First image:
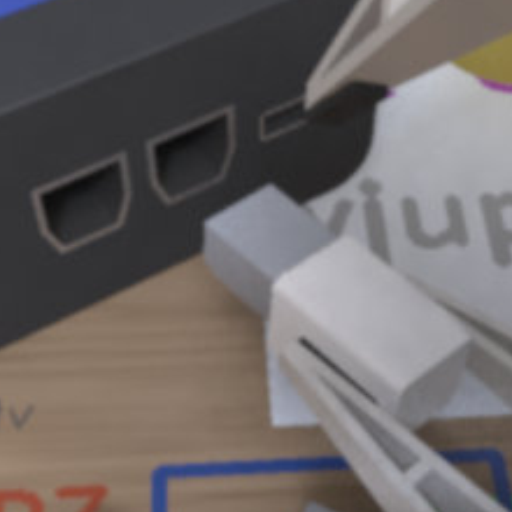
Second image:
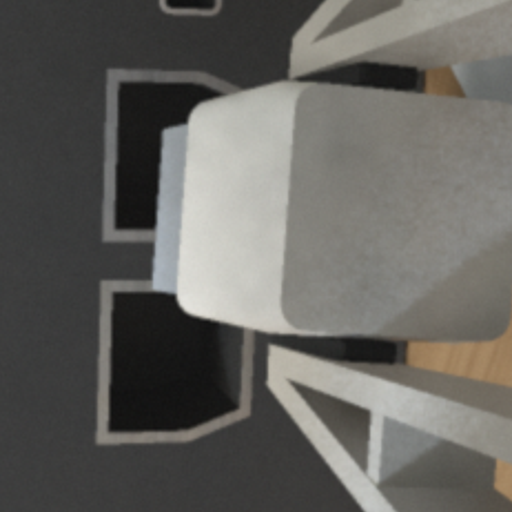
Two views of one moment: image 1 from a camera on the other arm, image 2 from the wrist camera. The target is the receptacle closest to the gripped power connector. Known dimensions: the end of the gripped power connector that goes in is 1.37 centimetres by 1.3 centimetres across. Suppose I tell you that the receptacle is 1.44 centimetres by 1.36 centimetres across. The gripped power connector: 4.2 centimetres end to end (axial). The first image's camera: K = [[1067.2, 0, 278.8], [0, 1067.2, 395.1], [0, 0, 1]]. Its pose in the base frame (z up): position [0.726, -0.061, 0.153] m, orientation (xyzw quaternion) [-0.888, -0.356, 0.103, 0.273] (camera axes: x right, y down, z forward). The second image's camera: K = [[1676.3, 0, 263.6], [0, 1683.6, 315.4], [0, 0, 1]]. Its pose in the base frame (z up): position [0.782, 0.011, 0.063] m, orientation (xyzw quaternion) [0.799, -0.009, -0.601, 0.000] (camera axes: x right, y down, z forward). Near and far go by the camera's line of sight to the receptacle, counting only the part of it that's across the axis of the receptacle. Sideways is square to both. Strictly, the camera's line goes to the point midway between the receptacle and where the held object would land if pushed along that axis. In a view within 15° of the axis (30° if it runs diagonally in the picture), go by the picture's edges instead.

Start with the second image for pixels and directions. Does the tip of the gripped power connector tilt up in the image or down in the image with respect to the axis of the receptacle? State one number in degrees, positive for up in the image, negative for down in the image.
-8
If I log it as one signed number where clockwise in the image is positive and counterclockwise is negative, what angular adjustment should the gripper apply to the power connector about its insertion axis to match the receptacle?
-4°
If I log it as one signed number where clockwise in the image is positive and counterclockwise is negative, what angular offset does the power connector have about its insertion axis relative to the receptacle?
4°
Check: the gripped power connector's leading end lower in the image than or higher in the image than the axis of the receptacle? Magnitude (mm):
3 mm lower
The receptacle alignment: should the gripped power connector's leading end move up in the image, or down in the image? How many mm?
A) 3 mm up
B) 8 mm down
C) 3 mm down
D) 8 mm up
A
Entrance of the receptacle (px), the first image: [193, 158]
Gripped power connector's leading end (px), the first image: [235, 231]
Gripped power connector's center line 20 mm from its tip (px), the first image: [321, 304]
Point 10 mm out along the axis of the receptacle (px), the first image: [224, 194]
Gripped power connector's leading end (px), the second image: [229, 215]
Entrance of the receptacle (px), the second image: [184, 157]
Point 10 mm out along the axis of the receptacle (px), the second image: [209, 170]
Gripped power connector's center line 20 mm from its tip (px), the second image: [298, 215]
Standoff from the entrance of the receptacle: 18 mm
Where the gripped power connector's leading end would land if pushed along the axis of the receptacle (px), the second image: [182, 186]
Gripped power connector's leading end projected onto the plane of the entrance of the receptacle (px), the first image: [178, 164]
